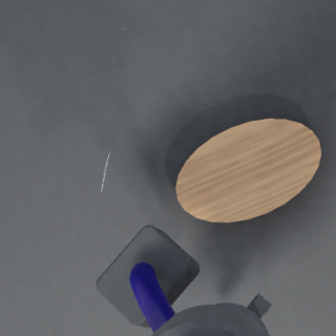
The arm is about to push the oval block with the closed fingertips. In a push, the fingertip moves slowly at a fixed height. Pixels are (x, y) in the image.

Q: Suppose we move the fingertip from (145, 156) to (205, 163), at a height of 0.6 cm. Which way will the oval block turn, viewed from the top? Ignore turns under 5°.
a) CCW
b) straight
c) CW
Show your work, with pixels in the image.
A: In the image, it goes mostly right.
The center of mass is at (248, 170).
The push's line passes through the center of mass.
Pushing right, through the center of mass, slides it with almost no turn.
Answer: b
